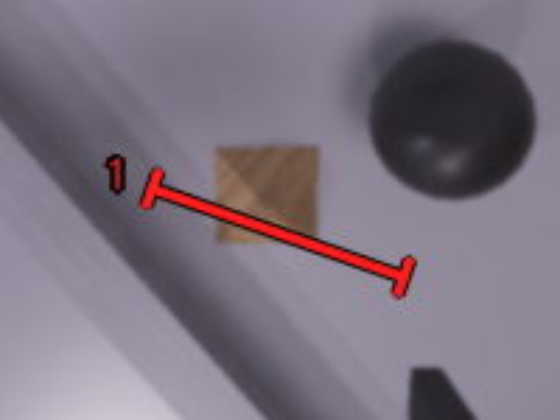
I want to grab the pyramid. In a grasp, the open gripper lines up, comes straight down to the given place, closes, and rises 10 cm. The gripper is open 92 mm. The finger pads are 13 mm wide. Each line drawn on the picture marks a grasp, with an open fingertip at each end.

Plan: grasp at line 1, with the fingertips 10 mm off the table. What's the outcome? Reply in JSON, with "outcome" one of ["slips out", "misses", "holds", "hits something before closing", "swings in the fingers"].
{"outcome": "slips out"}
